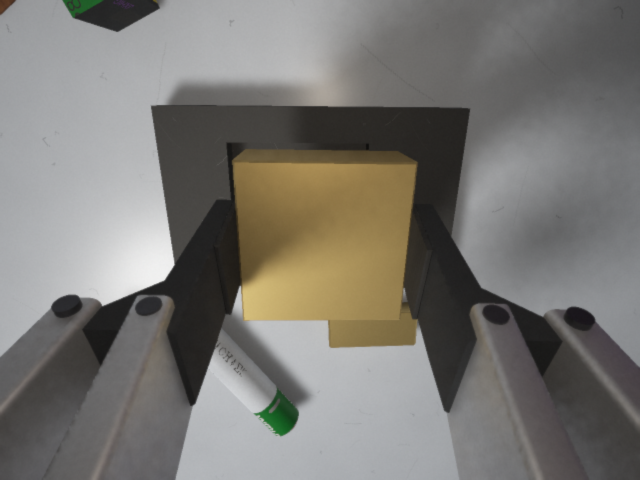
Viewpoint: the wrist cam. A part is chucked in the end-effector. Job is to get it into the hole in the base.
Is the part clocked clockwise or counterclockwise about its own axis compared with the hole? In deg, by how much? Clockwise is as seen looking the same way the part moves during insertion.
clockwise, 1°
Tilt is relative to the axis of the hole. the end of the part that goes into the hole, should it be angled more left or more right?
right
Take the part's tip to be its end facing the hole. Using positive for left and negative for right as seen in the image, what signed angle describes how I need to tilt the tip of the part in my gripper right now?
-2°
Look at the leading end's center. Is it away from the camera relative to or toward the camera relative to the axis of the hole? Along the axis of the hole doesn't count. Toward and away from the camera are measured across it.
toward
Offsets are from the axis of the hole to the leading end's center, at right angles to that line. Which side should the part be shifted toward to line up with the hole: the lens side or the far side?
the far side
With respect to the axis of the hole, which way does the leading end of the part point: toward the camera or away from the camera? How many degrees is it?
away, 1°
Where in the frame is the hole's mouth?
(298, 211)
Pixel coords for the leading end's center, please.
(320, 222)
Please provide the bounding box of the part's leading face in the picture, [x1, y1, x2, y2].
[247, 150, 395, 283]
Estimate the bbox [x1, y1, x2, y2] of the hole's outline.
[226, 142, 369, 272]
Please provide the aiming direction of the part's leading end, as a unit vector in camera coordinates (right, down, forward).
[-0.04, -0.36, 0.93]
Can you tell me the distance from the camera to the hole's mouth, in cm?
15.1 cm
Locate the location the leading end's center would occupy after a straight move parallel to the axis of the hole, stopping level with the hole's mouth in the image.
(320, 204)
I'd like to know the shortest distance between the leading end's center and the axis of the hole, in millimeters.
9.4 mm
